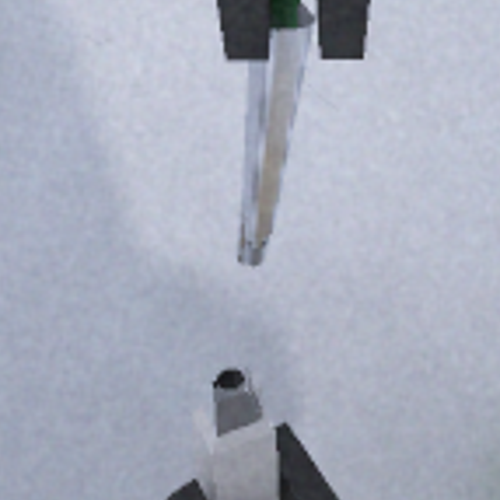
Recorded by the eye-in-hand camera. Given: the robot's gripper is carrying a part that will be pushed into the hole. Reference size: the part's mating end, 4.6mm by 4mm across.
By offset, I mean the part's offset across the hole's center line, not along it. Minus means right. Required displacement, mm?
4.5 mm
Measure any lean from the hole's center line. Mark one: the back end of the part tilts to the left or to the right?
right
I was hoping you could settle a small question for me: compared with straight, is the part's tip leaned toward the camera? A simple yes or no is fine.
No
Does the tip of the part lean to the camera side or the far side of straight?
It leans to the far side, by 7°.
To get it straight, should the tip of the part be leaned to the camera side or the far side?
Lean it 7° to the camera side.
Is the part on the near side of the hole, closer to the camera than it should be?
Yes
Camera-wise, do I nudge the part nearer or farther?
farther
